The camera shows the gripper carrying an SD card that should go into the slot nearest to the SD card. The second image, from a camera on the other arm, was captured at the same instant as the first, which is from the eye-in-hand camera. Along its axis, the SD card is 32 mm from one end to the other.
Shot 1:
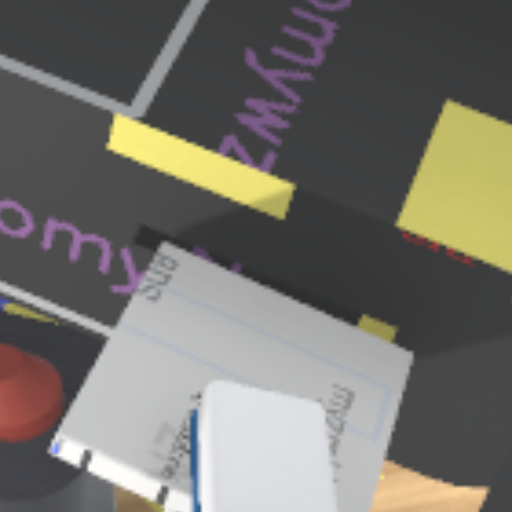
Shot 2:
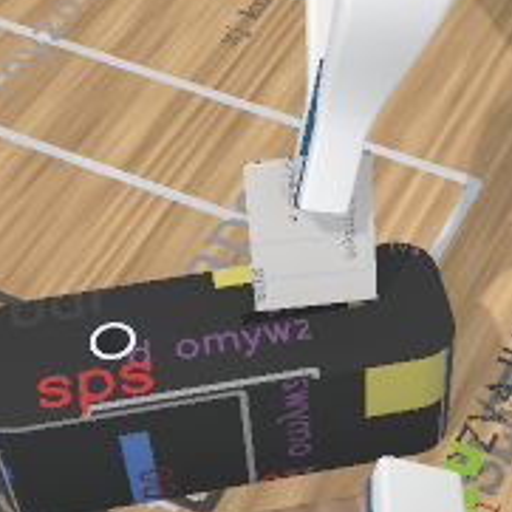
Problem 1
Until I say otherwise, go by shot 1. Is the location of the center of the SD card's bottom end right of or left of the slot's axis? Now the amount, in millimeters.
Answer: Right, 2 mm
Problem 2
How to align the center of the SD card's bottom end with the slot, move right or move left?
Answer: Left
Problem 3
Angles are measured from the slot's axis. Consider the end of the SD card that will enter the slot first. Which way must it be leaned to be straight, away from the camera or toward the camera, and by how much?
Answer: Toward the camera, 19°
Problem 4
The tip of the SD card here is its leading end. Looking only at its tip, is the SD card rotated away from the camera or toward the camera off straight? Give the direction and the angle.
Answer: Away from the camera, 19°
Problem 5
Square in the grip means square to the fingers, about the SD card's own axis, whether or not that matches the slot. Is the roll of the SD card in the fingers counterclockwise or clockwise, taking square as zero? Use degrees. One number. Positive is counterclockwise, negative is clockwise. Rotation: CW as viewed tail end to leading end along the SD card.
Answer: -4
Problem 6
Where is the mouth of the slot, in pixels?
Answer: (262, 285)
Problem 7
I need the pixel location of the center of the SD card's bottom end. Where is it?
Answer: (284, 305)
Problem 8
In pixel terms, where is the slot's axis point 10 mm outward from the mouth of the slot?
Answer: (225, 366)
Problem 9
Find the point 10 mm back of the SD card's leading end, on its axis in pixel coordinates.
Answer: (260, 362)
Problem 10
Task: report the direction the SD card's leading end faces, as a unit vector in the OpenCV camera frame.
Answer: [0.26, -0.36, 0.90]
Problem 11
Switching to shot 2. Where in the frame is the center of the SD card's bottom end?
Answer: (316, 302)
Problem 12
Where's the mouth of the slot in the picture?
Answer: (304, 309)
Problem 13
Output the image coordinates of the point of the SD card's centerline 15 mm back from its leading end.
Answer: (311, 236)
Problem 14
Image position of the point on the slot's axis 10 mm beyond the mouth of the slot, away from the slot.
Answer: (302, 277)
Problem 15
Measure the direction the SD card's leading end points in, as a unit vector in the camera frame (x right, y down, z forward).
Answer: [0.05, 0.86, 0.51]
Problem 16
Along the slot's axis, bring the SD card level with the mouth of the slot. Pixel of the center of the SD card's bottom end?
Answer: (316, 306)
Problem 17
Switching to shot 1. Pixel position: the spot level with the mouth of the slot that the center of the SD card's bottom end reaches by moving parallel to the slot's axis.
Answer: (288, 294)
